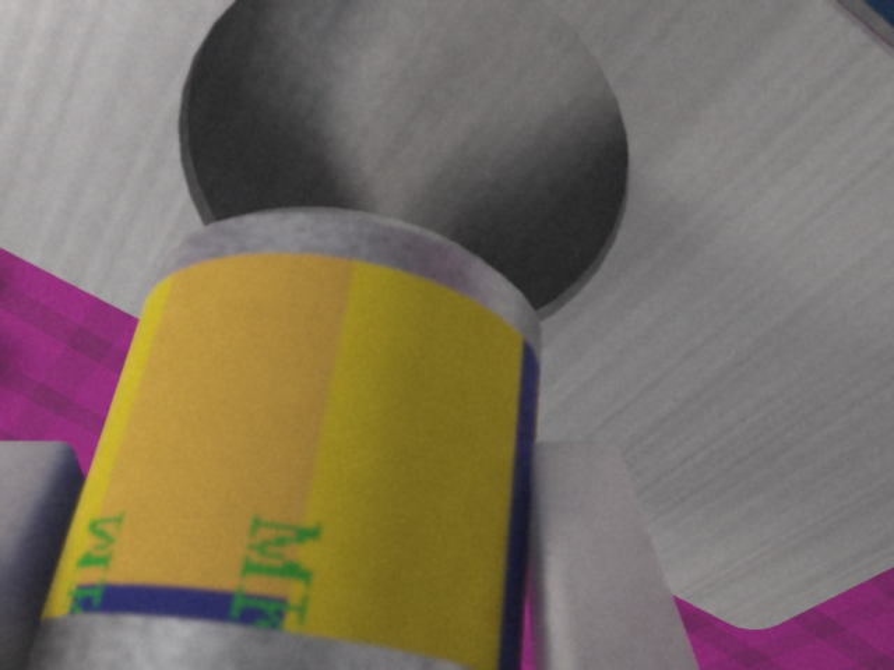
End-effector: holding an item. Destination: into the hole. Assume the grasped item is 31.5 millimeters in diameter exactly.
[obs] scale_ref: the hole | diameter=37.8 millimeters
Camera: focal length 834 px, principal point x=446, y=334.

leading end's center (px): x=354, y=307
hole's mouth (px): x=400, y=184
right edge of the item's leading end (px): x=511, y=341
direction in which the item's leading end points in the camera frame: [0.11, -0.88, 0.47]
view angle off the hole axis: 31.7°
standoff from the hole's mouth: 7.5 mm
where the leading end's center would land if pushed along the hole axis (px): x=370, y=256

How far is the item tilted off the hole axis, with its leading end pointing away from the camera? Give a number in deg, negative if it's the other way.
-20.5

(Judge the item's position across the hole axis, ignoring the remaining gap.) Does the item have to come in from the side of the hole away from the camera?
Yes

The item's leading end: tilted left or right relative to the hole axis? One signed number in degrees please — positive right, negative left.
-5.7

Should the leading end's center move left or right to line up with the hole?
right

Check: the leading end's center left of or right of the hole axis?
left
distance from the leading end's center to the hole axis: 8.1 mm
